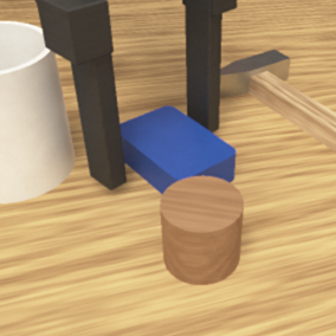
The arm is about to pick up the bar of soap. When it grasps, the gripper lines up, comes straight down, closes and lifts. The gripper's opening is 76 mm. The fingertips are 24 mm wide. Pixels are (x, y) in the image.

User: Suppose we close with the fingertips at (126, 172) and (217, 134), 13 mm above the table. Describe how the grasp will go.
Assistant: It's held firmly, and lifts cleanly.
